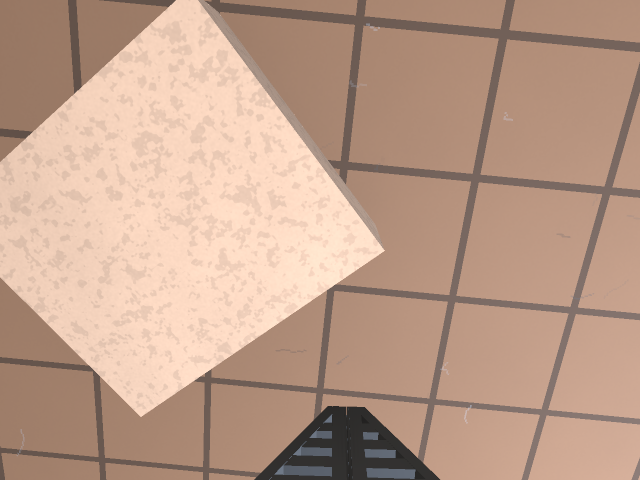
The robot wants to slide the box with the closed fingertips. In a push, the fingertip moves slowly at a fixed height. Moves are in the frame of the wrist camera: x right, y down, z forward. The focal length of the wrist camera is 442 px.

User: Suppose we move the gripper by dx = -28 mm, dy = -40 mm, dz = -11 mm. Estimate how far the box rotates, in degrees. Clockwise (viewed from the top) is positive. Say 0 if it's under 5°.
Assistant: 0

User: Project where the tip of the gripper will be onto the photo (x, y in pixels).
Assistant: (242, 284)
